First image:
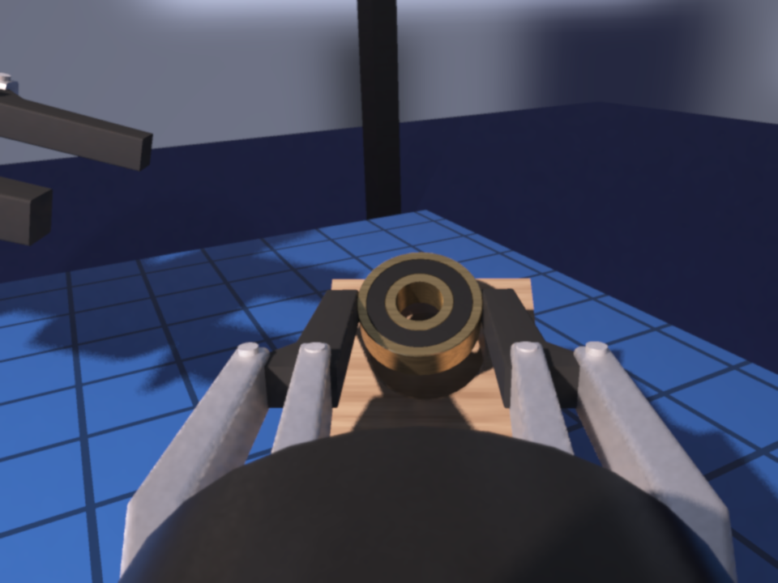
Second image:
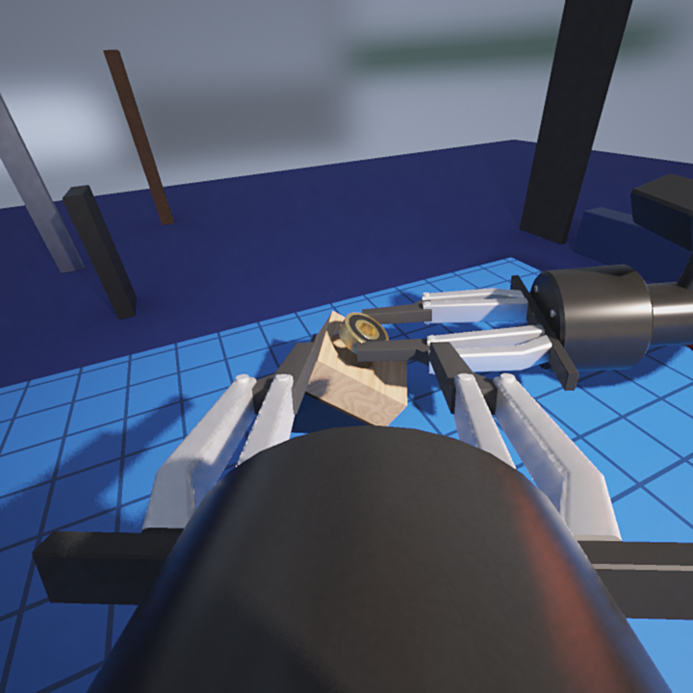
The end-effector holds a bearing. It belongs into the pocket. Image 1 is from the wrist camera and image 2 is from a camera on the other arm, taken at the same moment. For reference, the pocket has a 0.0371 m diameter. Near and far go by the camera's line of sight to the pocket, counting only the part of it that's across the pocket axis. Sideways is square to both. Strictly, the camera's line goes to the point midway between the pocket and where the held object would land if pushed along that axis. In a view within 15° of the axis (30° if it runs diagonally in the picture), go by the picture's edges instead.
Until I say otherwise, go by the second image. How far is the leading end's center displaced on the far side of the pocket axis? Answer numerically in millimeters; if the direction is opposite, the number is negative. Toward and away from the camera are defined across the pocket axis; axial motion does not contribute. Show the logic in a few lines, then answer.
The second image: leading end at (360, 339), pocket at (354, 349)
The first image: leading end at (420, 321), pocket at (426, 343)
Let g be the gap along the axis, d the offset away from the second image's camera, and s the offset to the right in the second image
s ≈ -0.8 mm
In the second image it looks 8.3 mm out along the axis: 0.83 g + 0.55 d = 8.3
In the first image it looks -1.9 mm across the axis (right is positive): 0.96 d - 0.27 s = -1.9
Solving: g = 11.5 mm, d = -2.2 mm
=> -2.2
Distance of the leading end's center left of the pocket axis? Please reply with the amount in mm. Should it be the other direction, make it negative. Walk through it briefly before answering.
Leading end at (360, 339), pocket at (354, 349)
Gap along the axis ≈ 11.4 mm
Pushed straight in, it lands at (352, 349)
Its miss has a component of 1.0 px left
Scale that way ≈ 1.31 px/mm
Offset = 1.0 / 1.31 = 0.8 mm
=> 0.8
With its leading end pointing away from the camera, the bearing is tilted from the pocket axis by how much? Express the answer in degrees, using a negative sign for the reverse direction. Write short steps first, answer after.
If it were straight, the bearing would be seen about 58° from end-on
It's seen about 57° from end-on
Its back end leans 58 - 57 = 1° closer to the camera, so its leading end points farther from the camera
=> 1
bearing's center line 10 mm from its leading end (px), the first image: (419, 303)
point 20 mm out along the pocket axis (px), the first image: (426, 310)
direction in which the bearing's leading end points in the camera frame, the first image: [0.07, 0.58, 0.81]
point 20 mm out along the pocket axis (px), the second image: (367, 331)
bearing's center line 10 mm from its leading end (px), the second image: (366, 330)
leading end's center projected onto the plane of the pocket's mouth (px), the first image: (420, 340)
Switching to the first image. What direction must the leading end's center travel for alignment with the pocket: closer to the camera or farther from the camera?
closer
